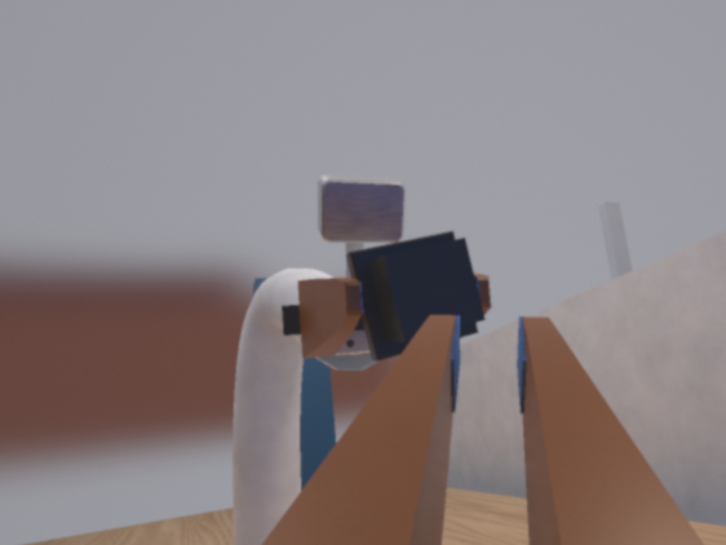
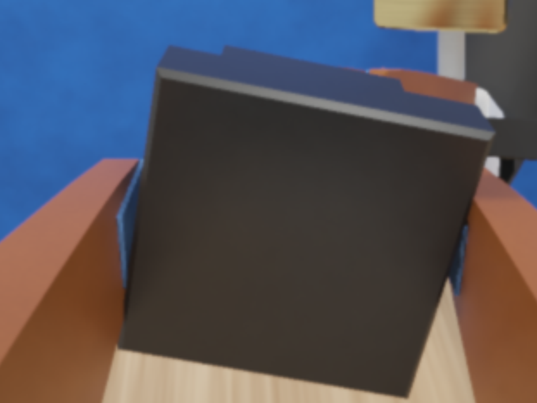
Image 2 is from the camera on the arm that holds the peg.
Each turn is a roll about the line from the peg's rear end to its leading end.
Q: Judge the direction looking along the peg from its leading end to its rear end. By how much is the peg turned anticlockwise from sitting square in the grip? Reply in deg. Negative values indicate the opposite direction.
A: 11

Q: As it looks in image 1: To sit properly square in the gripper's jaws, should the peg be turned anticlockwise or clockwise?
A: clockwise

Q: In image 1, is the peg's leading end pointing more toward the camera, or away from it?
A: toward
